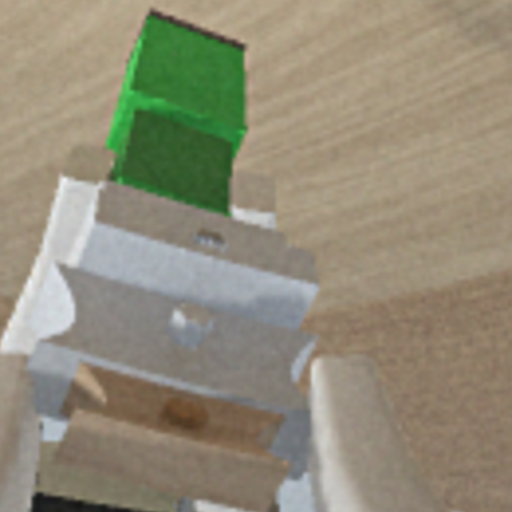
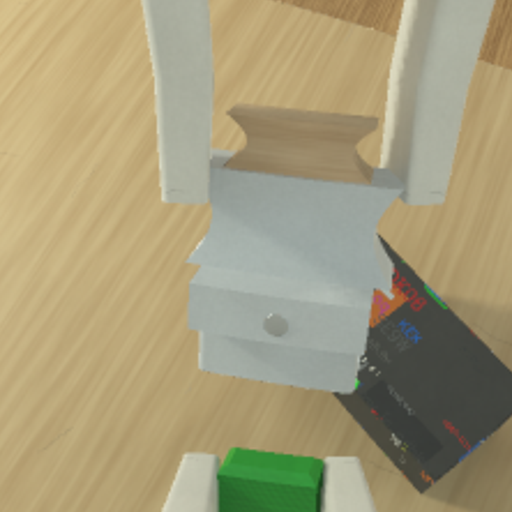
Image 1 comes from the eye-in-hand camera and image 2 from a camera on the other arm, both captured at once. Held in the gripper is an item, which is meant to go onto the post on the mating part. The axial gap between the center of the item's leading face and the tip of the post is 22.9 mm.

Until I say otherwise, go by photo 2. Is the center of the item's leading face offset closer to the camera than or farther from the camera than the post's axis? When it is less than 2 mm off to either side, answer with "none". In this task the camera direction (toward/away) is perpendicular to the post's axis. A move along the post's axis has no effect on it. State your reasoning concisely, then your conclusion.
Photo 2: leading end at [283, 357], post at [271, 460]
Photo 1: leading end at [174, 257], post at [164, 223]
Let g be the gap along the axis, d the offset away from photo 2's camera, and s the offset to the right in photo 2
s ≈ 1.8 mm
In photo 2 it looks 21.3 mm out along the axis: 0.81 g + 0.59 d = 21.3
In photo 1 it looks 5.3 mm out along the axis: 0.42 g - 0.91 d + 0.06 s = 5.3
Solving: g = 22.8 mm, d = 4.8 mm
So: farther

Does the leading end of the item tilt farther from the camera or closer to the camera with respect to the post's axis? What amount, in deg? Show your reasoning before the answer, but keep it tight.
If it were straight, the item would be seen about 62° from end-on
It's seen about 57° from end-on
Its tail end leans 62 - 57 = 5° closer to the camera, so its leading end points farther from the camera
So: 5° farther

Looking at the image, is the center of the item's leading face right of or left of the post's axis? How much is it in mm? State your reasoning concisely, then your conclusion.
Leading end at [283, 357], post at [271, 460]
Gap along the axis ≈ 22.9 mm
Pushed straight on, it lands at [280, 448]
Its miss has a component of 8.6 px right
Scale that way ≈ 4.82 px/mm
Offset = 8.6 / 4.82 = 1.8 mm
So: 1.8 mm right

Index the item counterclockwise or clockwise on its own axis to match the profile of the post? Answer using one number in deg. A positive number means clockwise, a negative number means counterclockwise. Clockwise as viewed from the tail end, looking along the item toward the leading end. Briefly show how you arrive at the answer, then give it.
Across its leading end, its midline runs from [210, 345] to [358, 367]
Matched to the post, that would run from [210, 344] to [358, 368]
So it's rolled about 2° counterclockwise
So: 2

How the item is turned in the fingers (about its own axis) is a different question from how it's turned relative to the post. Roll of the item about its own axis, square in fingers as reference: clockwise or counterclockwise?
clockwise

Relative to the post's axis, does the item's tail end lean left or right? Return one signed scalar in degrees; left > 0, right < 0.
-3

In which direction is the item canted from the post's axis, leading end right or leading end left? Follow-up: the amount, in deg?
3° left
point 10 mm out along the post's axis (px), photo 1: [161, 247]
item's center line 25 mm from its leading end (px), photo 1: [173, 347]
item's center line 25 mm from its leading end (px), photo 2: [293, 247]
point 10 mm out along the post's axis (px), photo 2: [272, 422]
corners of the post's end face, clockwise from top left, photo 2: [236, 447], [313, 457], [308, 473], [229, 463]
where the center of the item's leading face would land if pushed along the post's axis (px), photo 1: [180, 201]

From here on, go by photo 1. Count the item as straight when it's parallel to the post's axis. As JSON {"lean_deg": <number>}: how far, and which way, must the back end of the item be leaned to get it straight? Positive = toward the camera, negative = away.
{"lean_deg": 5}

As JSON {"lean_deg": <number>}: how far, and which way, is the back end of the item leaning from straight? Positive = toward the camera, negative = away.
{"lean_deg": -5}
